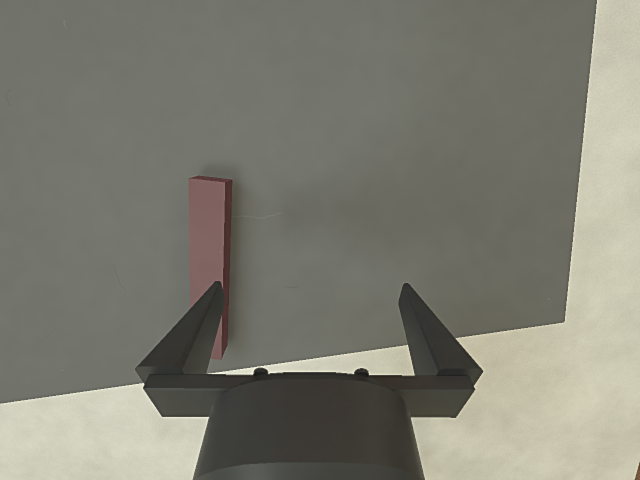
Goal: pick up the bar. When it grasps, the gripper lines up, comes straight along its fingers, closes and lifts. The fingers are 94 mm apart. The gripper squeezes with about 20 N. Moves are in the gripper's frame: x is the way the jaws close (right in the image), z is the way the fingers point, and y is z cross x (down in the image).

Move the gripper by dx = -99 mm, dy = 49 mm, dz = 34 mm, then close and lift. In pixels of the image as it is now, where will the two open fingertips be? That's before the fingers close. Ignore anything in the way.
(106, 301) and (240, 303)

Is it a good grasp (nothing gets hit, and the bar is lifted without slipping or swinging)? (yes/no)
yes

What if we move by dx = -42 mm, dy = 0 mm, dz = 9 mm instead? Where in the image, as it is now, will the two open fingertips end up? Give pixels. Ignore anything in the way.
(150, 277) and (321, 279)

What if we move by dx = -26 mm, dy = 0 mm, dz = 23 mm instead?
(188, 261) and (348, 263)

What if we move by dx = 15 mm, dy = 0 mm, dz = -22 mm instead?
(245, 326) and (443, 327)

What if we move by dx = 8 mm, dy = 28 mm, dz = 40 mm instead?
(256, 275) and (392, 277)

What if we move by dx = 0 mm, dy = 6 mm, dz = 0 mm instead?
(225, 298) and (398, 300)

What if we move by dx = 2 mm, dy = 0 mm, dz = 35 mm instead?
(239, 249) and (390, 251)
